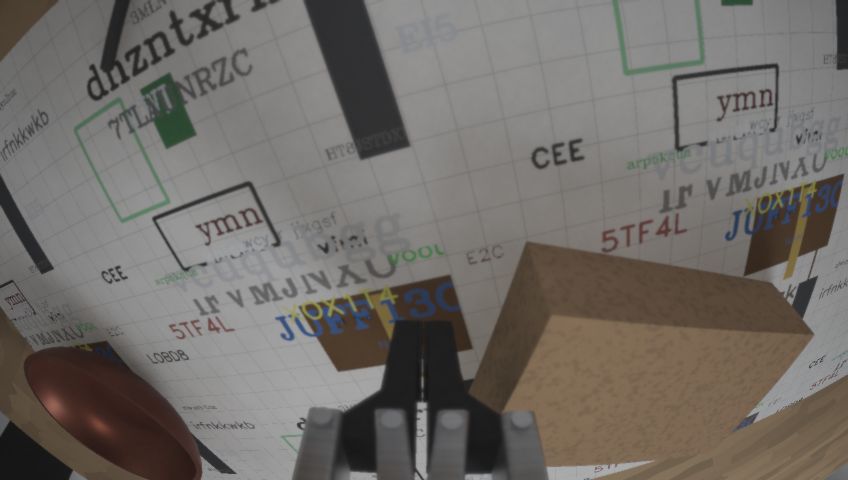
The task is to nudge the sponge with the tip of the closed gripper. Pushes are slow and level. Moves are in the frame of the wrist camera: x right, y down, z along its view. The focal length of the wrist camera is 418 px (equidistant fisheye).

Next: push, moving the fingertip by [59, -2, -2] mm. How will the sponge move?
It slides, and turns clockwise by about 10° (seen from above).

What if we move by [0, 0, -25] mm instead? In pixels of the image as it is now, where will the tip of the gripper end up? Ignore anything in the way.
[422, 368]

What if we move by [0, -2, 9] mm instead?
[423, 328]
